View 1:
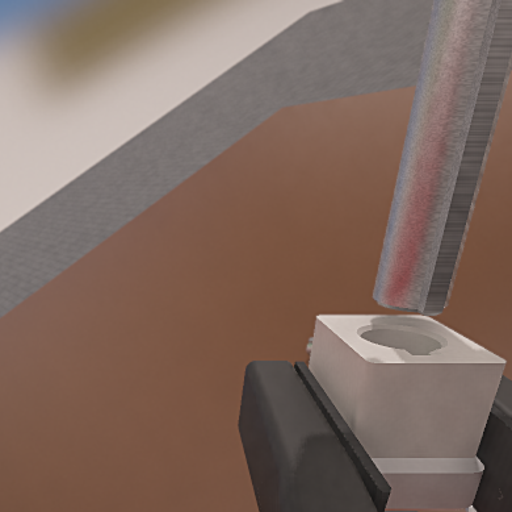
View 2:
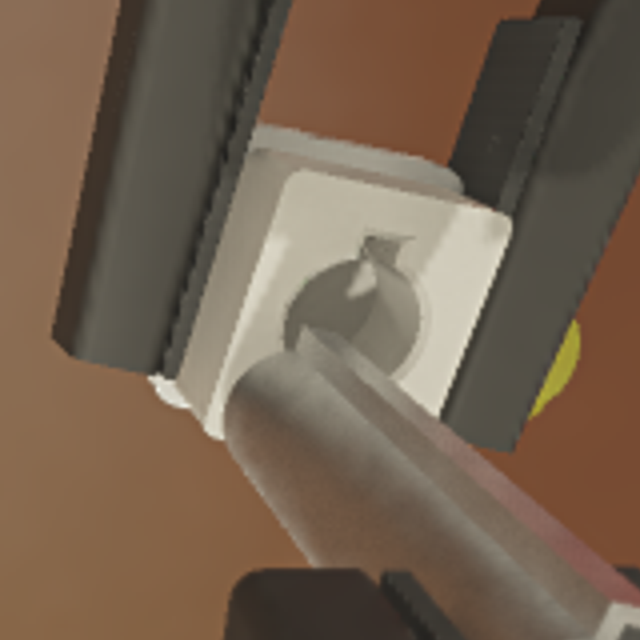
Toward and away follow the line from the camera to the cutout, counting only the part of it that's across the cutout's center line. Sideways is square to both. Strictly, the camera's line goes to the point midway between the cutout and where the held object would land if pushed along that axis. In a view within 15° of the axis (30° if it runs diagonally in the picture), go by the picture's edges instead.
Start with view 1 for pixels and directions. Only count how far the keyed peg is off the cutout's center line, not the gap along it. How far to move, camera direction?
8.2 mm toward the camera.
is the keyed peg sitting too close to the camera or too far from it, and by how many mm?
too far from the camera, 8.2 mm
